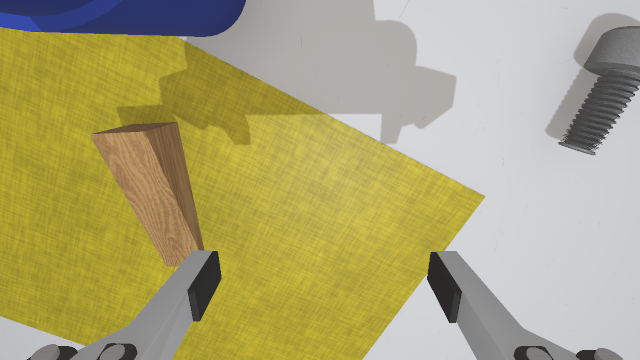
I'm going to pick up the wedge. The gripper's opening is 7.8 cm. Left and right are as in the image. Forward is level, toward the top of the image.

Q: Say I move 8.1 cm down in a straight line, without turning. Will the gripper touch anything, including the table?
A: No.
